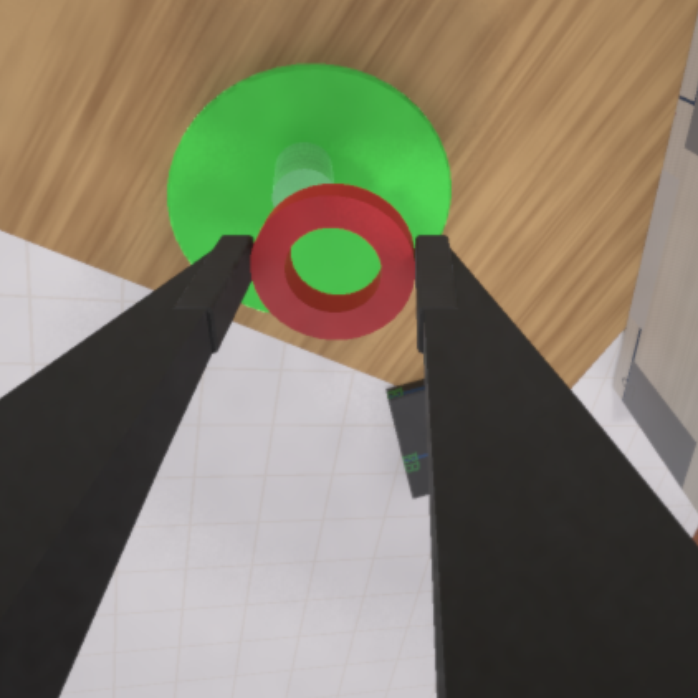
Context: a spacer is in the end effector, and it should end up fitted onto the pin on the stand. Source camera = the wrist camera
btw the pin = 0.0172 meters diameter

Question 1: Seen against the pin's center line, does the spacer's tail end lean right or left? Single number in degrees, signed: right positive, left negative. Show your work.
Leading end at (336, 255)
10 mm back along its center line: (331, 279)
If it were straight, that would be at (339, 281)
The difference has a component of 8.5 px left
At about 4.84 px/mm, that's 8.5 / 4.84 = 1.8 mm
Its tail end leans asin(1.8 / 10) = 10° that way, so its leading end points right
Answer: -10
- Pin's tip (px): (304, 197)
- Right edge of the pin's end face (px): (335, 195)
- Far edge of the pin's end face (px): (306, 225)
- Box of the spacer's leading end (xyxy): [259, 182, 414, 320]
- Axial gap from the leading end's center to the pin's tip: 30.4 mm
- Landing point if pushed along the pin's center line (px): (330, 195)
